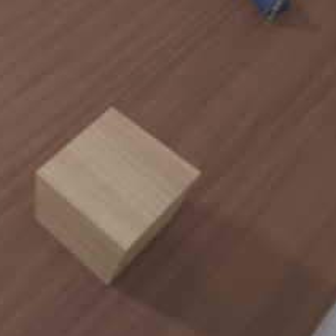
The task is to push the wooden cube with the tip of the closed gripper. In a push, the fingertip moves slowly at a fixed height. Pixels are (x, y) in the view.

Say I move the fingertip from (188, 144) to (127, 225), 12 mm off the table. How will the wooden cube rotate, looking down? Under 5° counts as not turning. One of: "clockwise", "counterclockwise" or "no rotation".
clockwise
